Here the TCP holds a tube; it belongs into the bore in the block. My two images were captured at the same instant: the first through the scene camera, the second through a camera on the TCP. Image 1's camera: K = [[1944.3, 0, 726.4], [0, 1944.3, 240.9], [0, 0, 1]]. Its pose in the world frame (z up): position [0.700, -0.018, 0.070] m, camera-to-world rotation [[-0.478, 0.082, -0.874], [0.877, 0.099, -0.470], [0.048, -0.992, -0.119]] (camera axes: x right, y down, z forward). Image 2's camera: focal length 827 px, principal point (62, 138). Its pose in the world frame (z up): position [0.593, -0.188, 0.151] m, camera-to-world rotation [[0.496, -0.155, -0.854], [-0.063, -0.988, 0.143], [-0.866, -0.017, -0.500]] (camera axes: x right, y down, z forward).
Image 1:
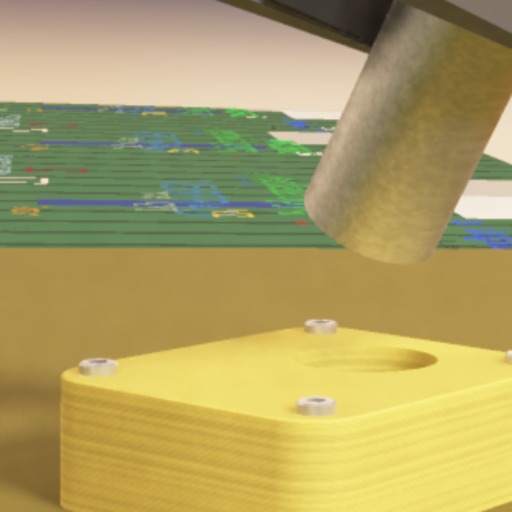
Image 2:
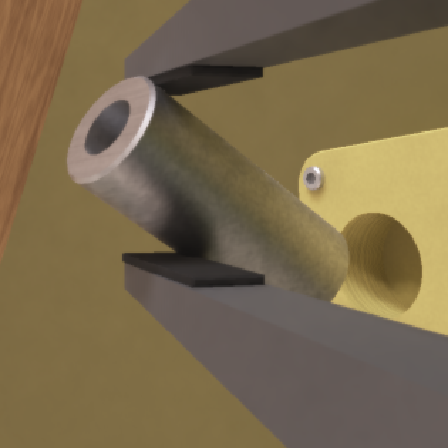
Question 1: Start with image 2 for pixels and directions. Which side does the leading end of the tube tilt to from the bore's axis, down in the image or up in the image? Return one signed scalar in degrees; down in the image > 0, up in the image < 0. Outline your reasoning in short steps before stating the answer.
Leading end at (301, 272)
30 mm back along its center line: (189, 188)
If it were straight, that would be at (169, 283)
The difference has a component of 93.0 px up in the image
At about 6.12 px/mm, that's 93.0 / 6.12 = 15.2 mm
Its rear end leans asin(15.2 / 30) = 30° that way, so its leading end points down in the image
Answer: 30
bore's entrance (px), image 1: (366, 358)
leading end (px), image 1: (370, 221)
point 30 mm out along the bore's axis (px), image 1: (371, 150)
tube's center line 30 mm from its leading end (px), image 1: (454, 46)
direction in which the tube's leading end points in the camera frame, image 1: [-0.46, 0.79, 0.40]
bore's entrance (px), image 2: (375, 265)
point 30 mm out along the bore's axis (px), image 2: (260, 275)
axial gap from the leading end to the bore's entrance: 19.8 mm
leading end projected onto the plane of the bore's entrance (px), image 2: (375, 265)
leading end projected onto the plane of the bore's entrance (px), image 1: (366, 358)
